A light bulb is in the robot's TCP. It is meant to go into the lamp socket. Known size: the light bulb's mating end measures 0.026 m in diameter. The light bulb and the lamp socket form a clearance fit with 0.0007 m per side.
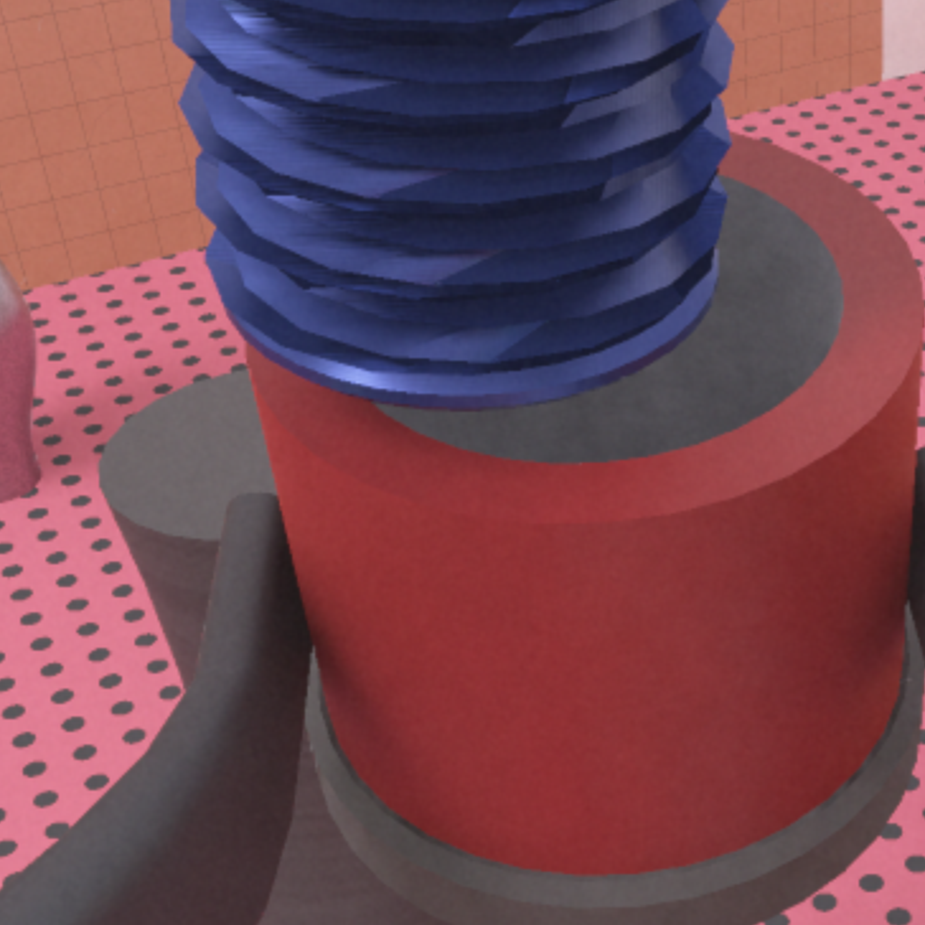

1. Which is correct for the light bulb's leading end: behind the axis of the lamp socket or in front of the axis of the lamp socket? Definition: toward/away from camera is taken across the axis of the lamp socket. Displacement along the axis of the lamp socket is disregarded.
in front

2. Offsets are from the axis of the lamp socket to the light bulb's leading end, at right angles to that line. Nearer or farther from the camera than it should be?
nearer

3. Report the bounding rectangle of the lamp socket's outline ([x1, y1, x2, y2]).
[329, 156, 843, 463]

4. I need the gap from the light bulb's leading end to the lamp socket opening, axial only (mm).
3.8

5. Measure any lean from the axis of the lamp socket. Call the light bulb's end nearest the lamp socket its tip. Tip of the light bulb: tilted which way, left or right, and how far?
3° to the left

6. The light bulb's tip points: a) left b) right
a

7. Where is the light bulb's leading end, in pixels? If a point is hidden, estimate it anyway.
(473, 278)

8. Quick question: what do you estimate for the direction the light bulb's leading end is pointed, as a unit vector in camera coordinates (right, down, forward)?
[-0.06, 0.76, 0.65]

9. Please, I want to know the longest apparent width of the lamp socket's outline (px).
515

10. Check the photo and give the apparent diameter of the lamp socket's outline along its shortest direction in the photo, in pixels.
304

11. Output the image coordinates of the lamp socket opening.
(587, 296)

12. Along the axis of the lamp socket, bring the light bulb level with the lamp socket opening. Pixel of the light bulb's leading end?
(480, 338)

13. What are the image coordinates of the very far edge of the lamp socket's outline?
(569, 157)

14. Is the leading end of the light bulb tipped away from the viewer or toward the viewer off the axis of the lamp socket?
toward
